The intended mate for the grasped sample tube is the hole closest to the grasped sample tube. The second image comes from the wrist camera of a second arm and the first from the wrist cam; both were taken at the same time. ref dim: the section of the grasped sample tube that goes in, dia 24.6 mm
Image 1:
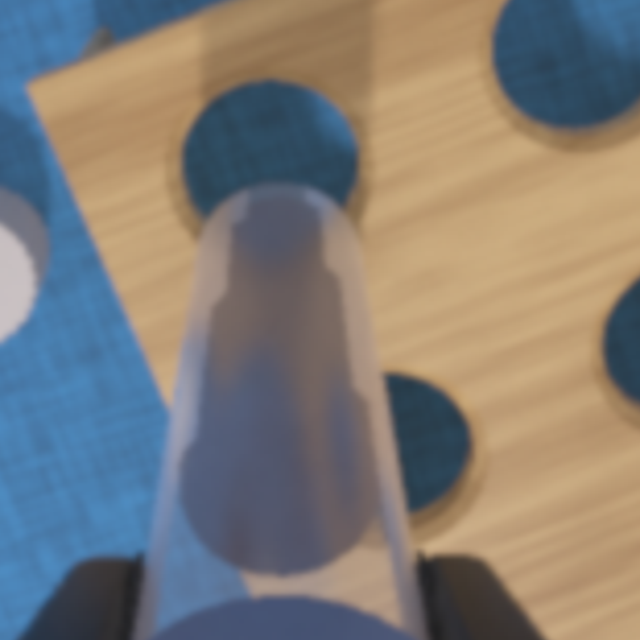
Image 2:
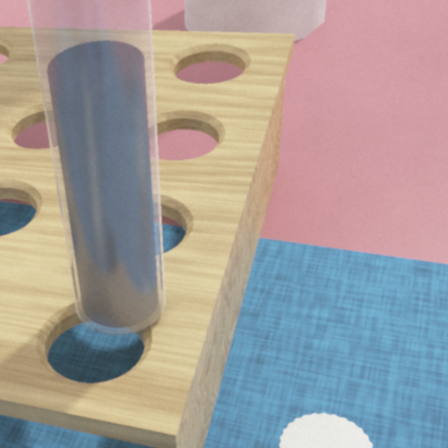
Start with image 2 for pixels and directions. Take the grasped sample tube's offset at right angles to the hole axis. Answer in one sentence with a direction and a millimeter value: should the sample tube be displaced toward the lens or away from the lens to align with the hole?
It should be displaced 10.7 mm toward the lens.
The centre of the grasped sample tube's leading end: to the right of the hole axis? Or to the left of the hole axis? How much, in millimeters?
8.3 mm right
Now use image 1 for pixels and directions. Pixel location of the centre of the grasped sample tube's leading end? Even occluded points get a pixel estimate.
[278, 260]
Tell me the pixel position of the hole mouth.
[270, 171]
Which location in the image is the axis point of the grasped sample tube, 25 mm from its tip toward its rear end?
[279, 320]
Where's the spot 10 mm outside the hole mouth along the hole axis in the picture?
[269, 189]
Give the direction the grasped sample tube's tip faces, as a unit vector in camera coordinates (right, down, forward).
[-0.01, -0.21, 0.98]
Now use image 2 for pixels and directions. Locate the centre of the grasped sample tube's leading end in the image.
[120, 304]
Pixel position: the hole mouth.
[93, 339]
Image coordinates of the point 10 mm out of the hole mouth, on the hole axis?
[90, 313]
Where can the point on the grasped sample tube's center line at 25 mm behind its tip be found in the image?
[113, 235]
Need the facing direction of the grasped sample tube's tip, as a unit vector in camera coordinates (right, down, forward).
[0.15, 0.71, 0.68]
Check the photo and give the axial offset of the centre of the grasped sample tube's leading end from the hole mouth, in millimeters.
1.2
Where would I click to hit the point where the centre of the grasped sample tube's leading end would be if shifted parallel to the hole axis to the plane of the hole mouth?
[120, 308]
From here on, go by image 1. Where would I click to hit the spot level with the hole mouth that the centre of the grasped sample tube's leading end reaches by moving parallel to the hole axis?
[278, 258]
